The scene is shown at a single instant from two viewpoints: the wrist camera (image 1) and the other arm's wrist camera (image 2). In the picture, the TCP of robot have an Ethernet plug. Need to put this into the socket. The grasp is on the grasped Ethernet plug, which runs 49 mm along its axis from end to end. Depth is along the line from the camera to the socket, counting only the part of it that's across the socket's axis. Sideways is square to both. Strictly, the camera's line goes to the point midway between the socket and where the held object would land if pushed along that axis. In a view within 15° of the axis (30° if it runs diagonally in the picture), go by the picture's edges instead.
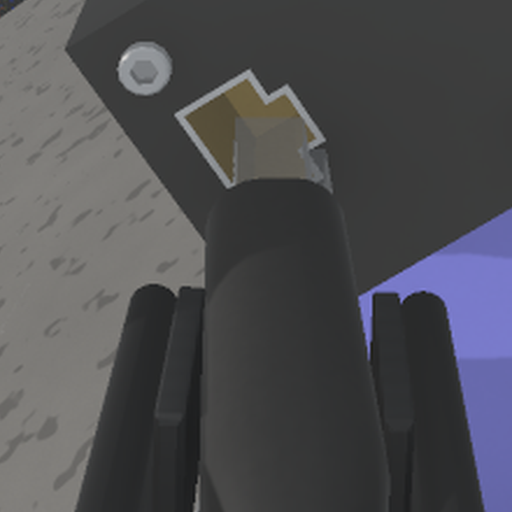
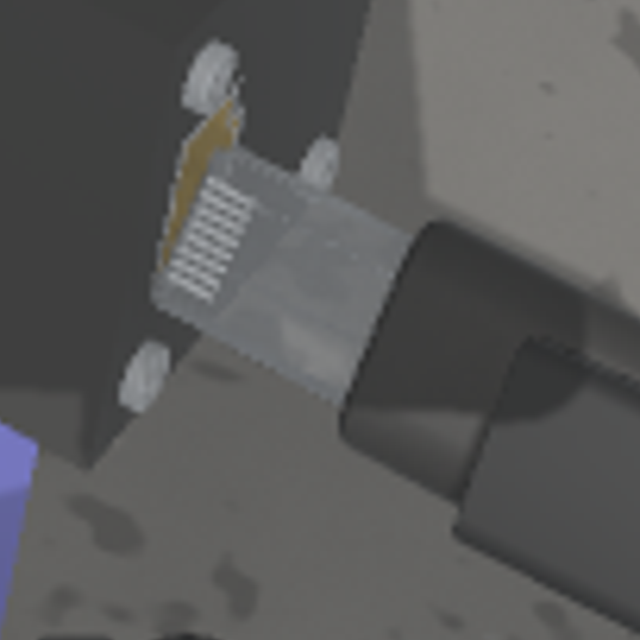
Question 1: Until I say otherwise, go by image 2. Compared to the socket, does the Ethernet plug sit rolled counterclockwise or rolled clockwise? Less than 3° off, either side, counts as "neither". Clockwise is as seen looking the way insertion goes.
Clockwise
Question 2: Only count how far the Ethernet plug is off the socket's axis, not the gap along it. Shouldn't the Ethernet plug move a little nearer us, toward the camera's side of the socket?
Yes
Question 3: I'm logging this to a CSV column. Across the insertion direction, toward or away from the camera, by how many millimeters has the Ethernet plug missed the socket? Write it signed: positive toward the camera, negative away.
-2
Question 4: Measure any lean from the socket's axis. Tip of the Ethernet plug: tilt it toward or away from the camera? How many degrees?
Away, 3°
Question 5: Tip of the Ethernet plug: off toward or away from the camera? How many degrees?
Toward, 3°
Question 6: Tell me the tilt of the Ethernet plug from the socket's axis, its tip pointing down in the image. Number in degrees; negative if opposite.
0
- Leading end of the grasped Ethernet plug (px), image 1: (267, 171)
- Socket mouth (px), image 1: (250, 146)
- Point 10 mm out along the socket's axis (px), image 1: (247, 201)
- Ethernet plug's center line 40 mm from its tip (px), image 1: (290, 492)
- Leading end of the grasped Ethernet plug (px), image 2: (193, 222)
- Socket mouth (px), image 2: (195, 187)
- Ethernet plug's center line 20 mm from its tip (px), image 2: (455, 362)
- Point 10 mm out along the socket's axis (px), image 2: (323, 255)
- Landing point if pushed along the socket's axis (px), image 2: (188, 220)
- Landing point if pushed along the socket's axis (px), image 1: (267, 169)
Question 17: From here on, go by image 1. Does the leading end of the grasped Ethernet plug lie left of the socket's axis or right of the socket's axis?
Right
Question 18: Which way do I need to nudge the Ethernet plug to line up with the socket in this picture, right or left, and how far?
Left, 2 mm
